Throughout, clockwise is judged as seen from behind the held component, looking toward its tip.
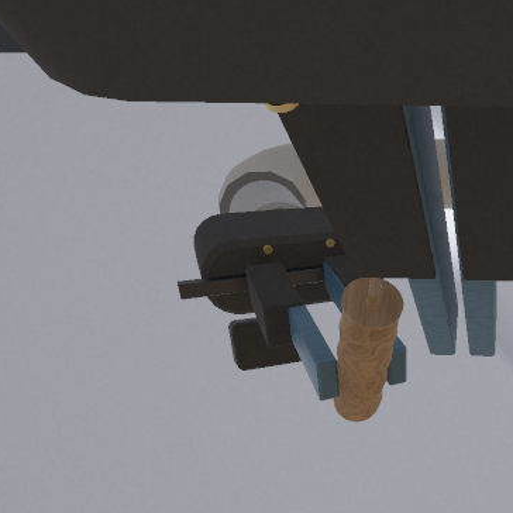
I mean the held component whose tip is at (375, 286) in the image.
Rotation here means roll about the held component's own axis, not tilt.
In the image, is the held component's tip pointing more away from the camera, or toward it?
toward
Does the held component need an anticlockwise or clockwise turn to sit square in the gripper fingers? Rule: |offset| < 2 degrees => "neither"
clockwise
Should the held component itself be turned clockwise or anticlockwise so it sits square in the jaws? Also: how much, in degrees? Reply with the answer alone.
22 degrees clockwise
